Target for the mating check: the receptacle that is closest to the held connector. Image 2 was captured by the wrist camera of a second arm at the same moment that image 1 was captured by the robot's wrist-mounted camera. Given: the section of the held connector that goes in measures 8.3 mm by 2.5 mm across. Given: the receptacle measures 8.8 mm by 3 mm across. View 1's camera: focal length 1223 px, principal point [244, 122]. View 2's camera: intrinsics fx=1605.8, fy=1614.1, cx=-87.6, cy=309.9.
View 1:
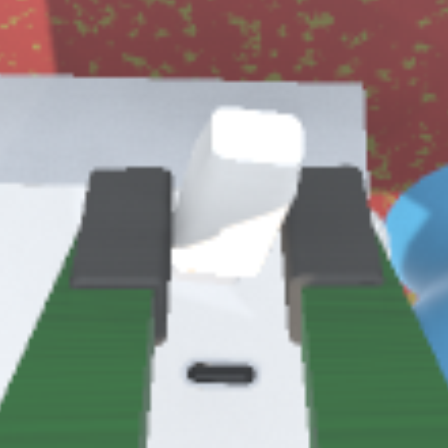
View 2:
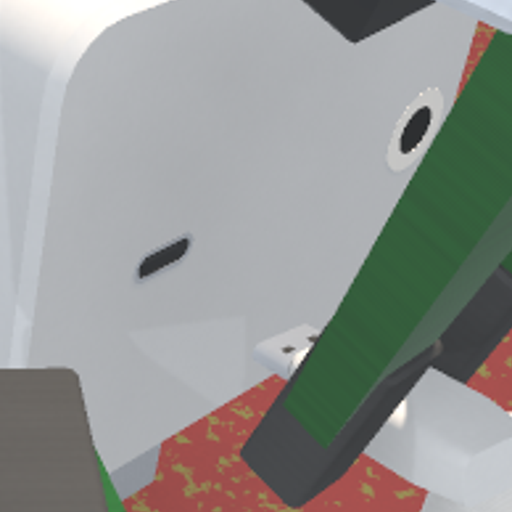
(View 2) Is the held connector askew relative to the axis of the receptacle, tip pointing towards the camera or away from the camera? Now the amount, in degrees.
Away, 16.1°
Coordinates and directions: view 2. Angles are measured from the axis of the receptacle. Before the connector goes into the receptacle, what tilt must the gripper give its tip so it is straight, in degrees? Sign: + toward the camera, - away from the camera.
+16.1°
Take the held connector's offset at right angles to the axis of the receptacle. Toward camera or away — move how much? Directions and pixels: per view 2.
3.4 mm toward the camera.
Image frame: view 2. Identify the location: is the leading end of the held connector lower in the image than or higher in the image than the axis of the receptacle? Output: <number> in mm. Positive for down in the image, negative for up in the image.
1.1
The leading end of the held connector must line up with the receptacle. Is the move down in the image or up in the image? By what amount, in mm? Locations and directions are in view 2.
Up, 1.1 mm
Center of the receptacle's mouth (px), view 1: [221, 373]
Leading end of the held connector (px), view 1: [204, 274]
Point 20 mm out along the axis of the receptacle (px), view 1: [219, 274]
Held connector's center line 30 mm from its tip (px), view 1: [255, 140]
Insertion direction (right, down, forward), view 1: [0.00, 0.71, 0.70]
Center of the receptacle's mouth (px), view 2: [163, 257]
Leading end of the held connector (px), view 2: [280, 342]
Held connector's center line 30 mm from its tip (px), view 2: [492, 464]
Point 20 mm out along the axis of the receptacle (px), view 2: [303, 344]
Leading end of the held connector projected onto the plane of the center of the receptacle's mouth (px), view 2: [170, 274]
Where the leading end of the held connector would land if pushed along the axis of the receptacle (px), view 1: [207, 353]
